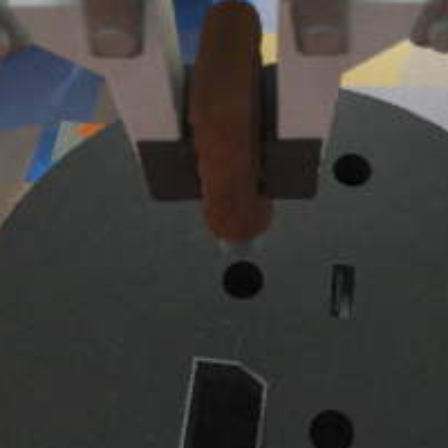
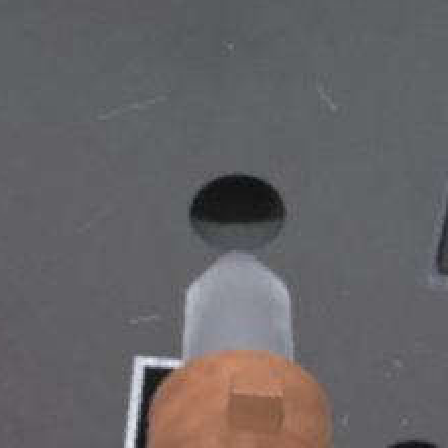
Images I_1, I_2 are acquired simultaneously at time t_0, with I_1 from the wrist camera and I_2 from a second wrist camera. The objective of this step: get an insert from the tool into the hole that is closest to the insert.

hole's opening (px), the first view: (242, 280)
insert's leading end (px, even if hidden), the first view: (240, 248)
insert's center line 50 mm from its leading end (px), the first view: (230, 114)
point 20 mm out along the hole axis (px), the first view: (239, 242)
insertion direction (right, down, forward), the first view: [0.00, 0.45, 0.89]
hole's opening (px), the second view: (237, 214)
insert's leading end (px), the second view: (237, 271)
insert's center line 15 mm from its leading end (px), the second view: (239, 394)
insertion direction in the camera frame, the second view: [-0.01, -0.42, 0.91]
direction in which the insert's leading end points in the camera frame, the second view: [-0.01, -0.42, 0.91]
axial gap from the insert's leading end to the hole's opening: 11.9 mm
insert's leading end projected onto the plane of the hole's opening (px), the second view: (236, 192)
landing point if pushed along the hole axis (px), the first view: (242, 269)
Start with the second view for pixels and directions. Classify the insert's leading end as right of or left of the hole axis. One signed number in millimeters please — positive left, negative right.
0.1
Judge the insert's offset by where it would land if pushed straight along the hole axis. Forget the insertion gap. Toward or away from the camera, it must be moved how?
Away from the camera
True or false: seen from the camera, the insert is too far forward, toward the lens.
True
